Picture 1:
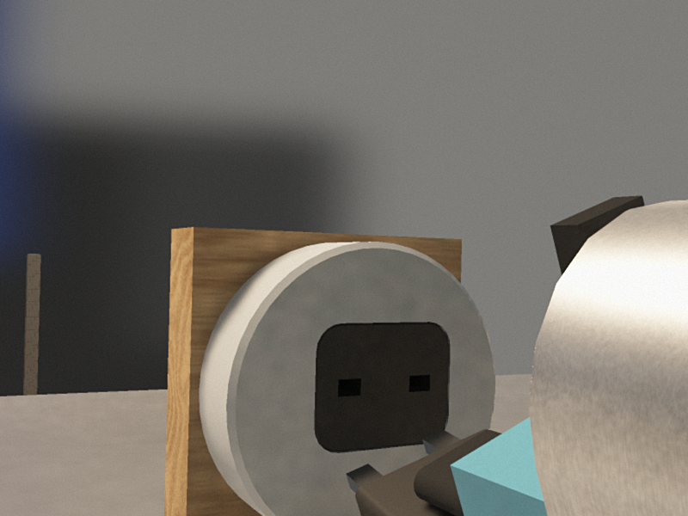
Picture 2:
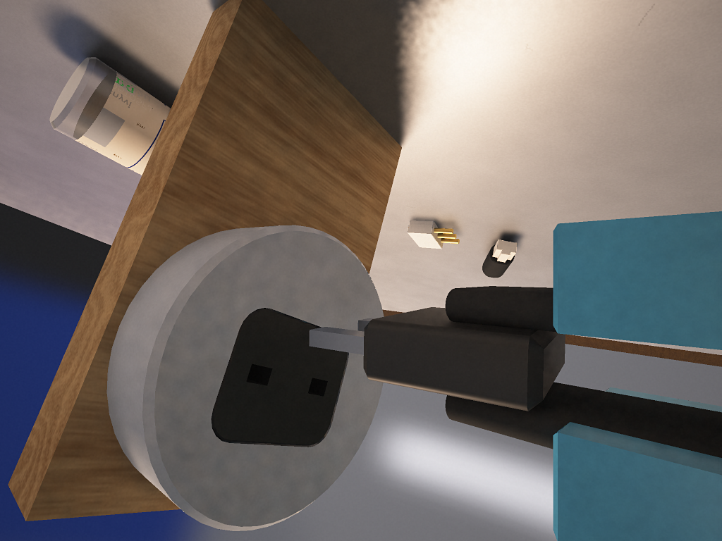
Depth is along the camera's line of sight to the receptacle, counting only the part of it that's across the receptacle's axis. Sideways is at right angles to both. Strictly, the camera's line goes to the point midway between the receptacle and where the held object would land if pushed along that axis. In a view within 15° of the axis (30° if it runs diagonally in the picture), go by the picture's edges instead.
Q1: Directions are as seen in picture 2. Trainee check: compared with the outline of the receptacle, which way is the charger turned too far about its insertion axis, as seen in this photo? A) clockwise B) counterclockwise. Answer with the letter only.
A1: B
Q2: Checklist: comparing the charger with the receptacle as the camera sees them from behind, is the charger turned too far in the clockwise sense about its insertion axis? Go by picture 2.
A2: No
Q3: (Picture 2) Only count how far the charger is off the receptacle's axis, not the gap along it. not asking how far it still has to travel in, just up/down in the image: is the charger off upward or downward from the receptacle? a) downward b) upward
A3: b
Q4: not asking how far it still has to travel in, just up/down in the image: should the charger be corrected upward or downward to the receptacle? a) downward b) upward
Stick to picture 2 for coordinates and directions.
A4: a
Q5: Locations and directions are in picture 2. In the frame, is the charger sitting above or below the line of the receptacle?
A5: Above
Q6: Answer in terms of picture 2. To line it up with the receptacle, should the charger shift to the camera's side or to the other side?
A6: the camera's side
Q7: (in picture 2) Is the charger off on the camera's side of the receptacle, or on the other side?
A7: the other side
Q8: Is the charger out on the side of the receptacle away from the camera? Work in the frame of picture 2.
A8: Yes
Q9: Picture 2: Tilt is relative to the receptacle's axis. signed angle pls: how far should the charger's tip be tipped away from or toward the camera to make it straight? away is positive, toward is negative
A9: +7.9°
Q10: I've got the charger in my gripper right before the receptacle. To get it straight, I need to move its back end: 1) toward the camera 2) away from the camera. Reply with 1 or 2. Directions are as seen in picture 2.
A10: 1
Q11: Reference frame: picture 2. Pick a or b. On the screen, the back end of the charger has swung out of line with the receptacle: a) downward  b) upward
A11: b
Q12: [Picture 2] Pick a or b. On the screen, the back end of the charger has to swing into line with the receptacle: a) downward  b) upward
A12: a
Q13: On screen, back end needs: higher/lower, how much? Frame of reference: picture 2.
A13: Lower, 2.9°
